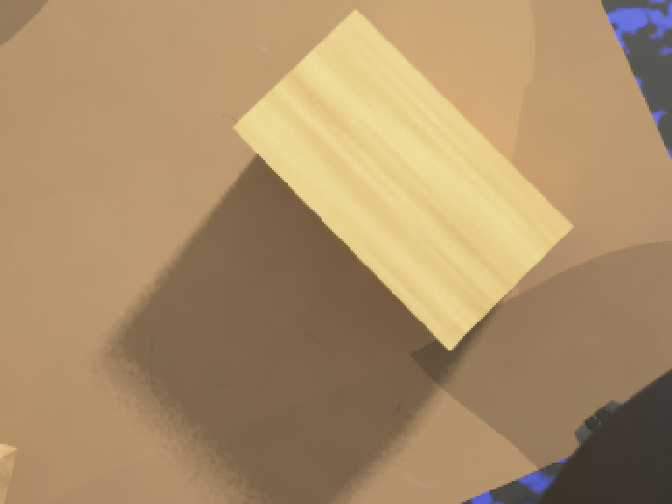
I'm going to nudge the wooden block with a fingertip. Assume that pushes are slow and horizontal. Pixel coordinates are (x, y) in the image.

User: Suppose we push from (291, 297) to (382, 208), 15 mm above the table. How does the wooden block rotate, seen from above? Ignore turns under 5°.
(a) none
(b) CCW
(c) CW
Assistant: a
